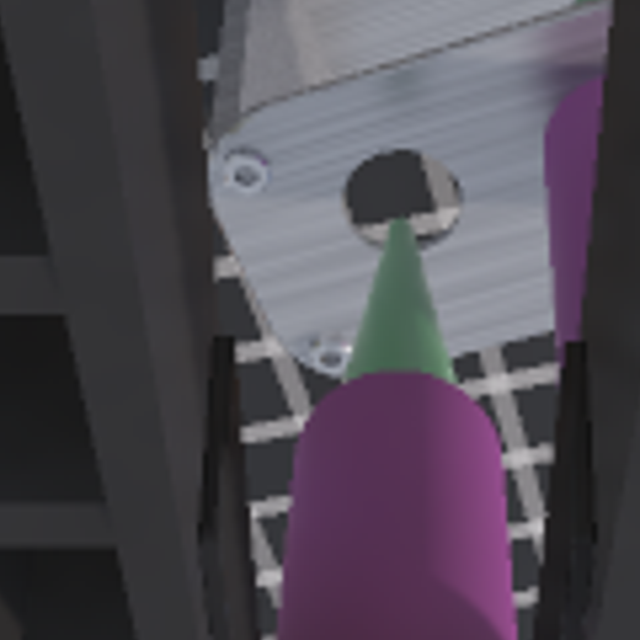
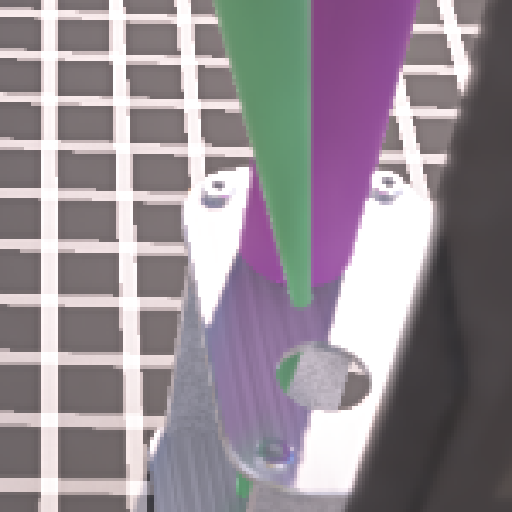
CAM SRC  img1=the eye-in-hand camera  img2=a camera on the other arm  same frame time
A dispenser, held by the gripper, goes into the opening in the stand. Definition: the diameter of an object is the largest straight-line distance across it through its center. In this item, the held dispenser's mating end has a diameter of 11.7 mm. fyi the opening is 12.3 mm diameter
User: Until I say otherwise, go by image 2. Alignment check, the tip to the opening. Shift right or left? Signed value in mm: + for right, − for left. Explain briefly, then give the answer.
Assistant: Tip at (301,301), opening at (324,376)
Gap along the axis ≈ 11.6 mm
Pushed straight in, it lands at (286,368)
Its miss has a component of 39.3 px left
Scale that way ≈ 7.94 px/mm
Offset = 39.3 / 7.94 = 4.9 mm
Final answer: 4.9

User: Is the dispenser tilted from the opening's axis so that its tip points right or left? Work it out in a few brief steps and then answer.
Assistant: Tip at (301,301)
30 mm back along its center line: (273,87)
If it were straight, that would be at (349,93)
The difference has a component of 75.2 px left
At about 9.44 px/mm, that's 75.2 / 9.44 = 8.0 mm
Its back end leans asin(8.0 / 30) = 15° that way, so its tip points right
Final answer: Right
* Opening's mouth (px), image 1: (402,203)
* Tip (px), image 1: (401,229)
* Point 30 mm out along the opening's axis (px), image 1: (400,392)
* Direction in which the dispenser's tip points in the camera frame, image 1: [-0.01, -0.57, 0.82]
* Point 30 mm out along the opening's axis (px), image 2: (373,189)
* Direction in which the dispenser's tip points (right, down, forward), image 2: [0.21, 0.63, 0.75]
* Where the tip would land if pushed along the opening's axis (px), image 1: (401,160)
